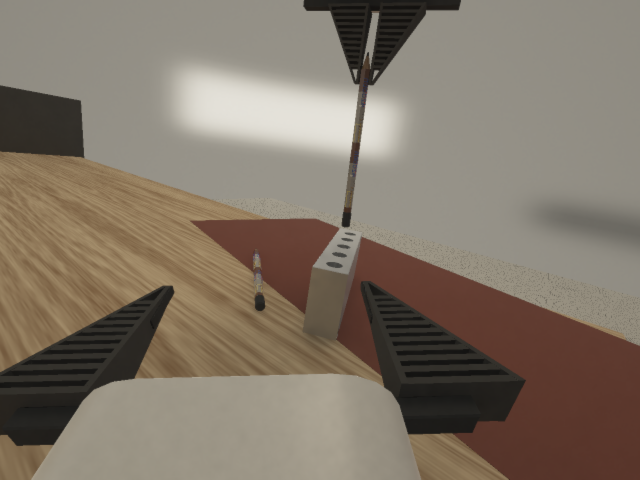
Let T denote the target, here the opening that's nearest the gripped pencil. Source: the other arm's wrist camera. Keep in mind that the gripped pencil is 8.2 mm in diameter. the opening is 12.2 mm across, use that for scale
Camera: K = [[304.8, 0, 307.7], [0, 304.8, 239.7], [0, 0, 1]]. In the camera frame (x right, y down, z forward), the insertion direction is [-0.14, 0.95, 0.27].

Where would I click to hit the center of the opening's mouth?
(347, 239)
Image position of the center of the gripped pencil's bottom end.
(345, 226)
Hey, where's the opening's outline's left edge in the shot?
(341, 238)
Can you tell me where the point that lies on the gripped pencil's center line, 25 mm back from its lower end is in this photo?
(348, 201)
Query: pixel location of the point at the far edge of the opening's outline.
(347, 238)
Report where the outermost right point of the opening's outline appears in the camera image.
(353, 240)
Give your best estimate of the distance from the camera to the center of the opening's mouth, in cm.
29.7 cm
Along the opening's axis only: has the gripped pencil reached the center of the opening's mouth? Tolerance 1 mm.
no
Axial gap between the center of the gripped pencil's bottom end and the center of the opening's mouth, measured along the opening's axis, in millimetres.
12.2 mm
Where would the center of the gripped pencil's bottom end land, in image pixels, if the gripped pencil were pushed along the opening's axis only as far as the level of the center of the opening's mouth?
(343, 238)
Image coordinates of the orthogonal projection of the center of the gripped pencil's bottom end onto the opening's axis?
(349, 227)
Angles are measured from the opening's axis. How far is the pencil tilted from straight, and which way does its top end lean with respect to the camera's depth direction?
3.3 degrees, top end toward the camera
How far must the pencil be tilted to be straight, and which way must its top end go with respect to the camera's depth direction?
3.3 degrees, top end away from the camera
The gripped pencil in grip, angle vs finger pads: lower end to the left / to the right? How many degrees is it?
1.7 degrees right
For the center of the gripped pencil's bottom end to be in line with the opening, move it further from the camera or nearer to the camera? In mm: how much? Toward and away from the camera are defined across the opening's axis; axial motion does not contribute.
Hard to tell from this view: somewhere between 6.0 mm nearer and 11.0 mm further. I'd look again from closer, or from another side.
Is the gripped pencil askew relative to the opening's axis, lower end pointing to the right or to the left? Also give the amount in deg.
2.4 degrees right
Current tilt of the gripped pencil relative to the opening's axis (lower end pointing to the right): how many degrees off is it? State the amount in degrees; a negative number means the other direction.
2.4
